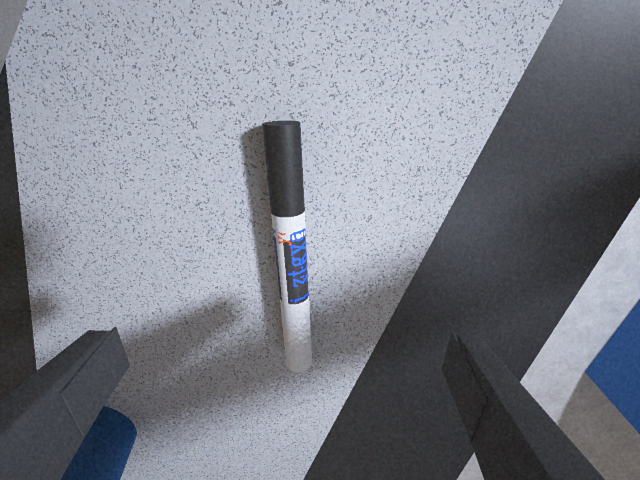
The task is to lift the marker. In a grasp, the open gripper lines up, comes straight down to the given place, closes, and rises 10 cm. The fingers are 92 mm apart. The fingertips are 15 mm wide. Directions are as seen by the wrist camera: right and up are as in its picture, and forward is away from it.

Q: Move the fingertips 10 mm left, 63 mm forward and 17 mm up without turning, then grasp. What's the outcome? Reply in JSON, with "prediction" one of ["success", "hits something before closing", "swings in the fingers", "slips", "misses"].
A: {"prediction": "misses"}

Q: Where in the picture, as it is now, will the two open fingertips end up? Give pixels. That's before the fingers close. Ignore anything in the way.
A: [181, 267] and [373, 269]

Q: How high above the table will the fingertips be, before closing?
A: 20 mm

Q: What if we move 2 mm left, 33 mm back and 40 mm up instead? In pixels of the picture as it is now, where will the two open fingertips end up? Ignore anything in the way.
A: [5, 187] and [502, 193]
